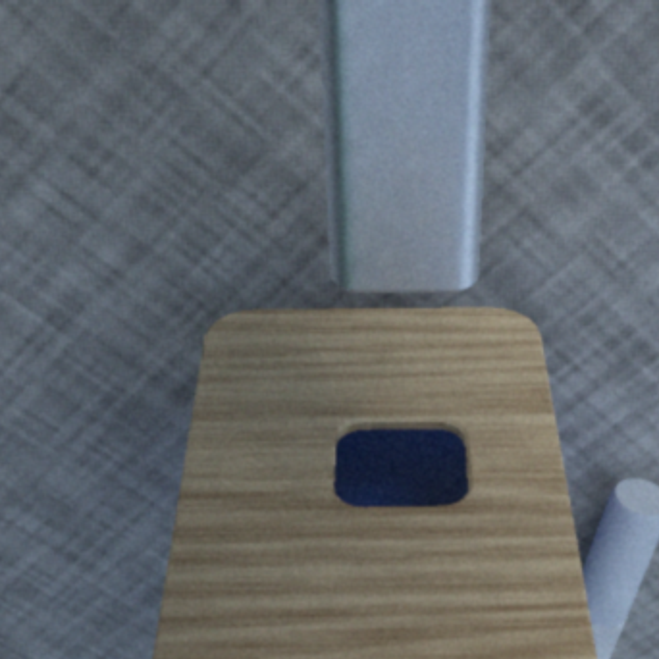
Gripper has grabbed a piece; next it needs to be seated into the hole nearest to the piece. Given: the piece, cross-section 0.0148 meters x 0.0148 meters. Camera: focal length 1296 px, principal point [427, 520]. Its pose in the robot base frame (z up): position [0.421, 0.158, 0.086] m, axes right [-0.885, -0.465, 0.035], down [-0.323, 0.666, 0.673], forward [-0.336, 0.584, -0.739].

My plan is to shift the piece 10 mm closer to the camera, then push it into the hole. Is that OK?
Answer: No. That move goes the wrong way. Shift the piece 10 mm farther from the camera. Then slide it straight in.
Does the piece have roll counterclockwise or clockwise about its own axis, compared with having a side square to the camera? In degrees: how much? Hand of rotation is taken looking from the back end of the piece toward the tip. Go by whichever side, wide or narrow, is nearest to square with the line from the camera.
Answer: 0.0 deg
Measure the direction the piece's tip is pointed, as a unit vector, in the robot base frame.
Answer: [-0.45, 0.89, 0.00]
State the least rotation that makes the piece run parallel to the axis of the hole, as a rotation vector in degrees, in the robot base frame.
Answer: [0, 0, 0]
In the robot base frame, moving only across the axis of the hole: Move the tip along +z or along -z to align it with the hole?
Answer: -z
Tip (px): [404, 259]
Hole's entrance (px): [400, 460]
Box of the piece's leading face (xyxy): [339, 227, 469, 293]
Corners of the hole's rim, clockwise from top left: [335, 419], [463, 418], [471, 503], [332, 505]
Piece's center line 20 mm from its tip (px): [404, 69]
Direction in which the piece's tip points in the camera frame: [-0.01, 0.74, 0.67]
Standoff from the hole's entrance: 35 mm
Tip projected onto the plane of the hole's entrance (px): [404, 512]
